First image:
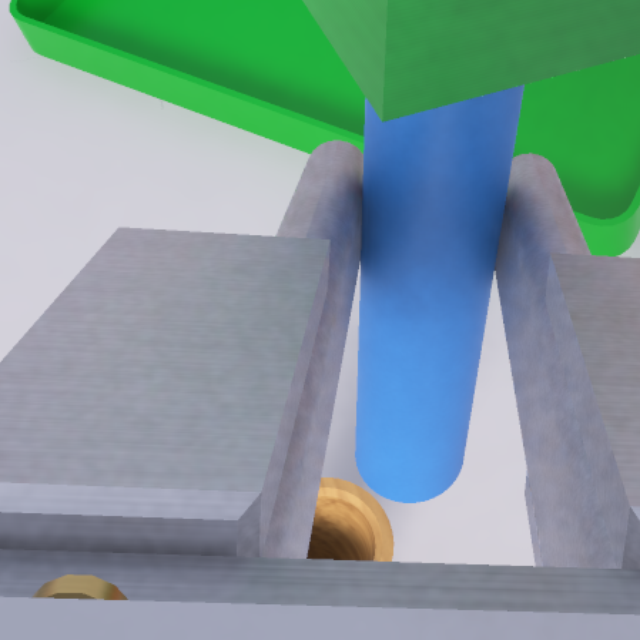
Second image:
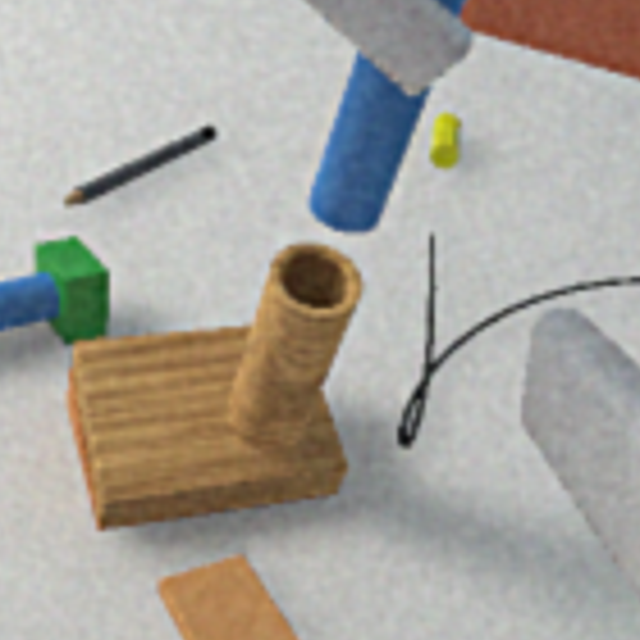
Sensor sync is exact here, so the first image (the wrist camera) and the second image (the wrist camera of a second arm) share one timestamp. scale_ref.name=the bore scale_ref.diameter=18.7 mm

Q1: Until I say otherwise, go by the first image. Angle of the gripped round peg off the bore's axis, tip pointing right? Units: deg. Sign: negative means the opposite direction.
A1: 10
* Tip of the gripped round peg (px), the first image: [410, 452]
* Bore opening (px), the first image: [326, 541]
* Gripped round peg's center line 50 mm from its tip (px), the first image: [429, 245]
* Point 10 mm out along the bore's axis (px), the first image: [335, 516]
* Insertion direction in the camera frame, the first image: [-0.28, 0.71, 0.65]
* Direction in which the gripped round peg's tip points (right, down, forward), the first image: [-0.11, 0.74, 0.66]
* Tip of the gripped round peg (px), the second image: [343, 210]
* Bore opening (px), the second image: [316, 278]
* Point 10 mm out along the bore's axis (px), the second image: [325, 254]
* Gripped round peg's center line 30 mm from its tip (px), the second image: [382, 104]
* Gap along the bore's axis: 34.9 mm
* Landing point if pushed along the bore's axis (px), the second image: [311, 300]
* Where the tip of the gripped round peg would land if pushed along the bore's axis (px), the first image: [368, 547]
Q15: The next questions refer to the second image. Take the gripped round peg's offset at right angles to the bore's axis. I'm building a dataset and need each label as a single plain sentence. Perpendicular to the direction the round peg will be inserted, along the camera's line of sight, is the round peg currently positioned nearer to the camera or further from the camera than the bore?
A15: It is positioned nearer to the camera.
